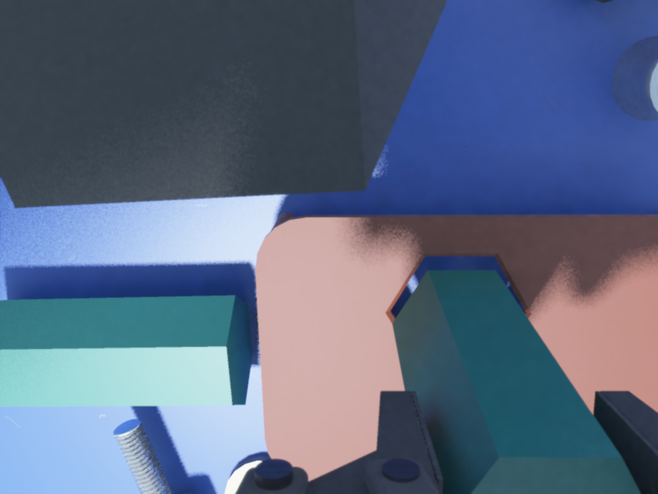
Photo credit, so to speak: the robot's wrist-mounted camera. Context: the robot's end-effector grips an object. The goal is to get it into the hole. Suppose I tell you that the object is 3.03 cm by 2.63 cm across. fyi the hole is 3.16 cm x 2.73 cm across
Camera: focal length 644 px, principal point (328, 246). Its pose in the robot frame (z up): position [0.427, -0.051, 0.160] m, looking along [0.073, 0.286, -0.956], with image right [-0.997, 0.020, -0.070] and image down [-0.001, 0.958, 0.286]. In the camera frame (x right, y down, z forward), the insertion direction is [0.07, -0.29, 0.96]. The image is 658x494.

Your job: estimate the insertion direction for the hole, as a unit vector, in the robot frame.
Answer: [0.00, 0.00, -1.00]
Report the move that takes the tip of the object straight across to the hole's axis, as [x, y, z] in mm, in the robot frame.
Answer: [-0.3, -1.2, 0.0]
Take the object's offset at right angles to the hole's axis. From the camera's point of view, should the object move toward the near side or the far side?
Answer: Toward the near side.
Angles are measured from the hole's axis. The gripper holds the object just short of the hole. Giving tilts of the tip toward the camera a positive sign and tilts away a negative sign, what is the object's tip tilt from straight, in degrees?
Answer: +2°
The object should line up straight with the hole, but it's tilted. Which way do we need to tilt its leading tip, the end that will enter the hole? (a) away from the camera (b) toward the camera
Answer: a
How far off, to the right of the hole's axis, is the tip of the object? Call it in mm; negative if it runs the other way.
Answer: -0.6
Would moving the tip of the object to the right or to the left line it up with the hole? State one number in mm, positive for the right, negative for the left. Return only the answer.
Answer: 0.6
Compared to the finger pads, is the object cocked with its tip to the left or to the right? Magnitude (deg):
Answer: right, 1°
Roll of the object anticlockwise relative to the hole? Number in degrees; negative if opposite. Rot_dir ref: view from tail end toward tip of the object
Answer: -1
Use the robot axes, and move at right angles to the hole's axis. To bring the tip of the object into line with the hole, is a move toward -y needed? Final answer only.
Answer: yes
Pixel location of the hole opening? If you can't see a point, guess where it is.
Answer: (457, 313)
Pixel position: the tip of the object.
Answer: (458, 323)
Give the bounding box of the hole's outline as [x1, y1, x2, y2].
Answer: [394, 257, 522, 366]
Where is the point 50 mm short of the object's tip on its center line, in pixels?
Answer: (514, 459)
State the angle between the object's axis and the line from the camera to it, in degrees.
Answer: 27°
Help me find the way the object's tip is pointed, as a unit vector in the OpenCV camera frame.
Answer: [0.01, -0.31, 0.95]
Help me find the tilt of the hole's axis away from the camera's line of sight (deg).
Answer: 23°
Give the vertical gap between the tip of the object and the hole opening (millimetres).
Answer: 3.4 mm
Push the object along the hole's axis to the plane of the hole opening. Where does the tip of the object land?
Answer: (456, 318)
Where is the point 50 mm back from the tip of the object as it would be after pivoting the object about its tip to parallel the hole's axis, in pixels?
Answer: (497, 452)
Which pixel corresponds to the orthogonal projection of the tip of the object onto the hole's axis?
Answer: (459, 319)
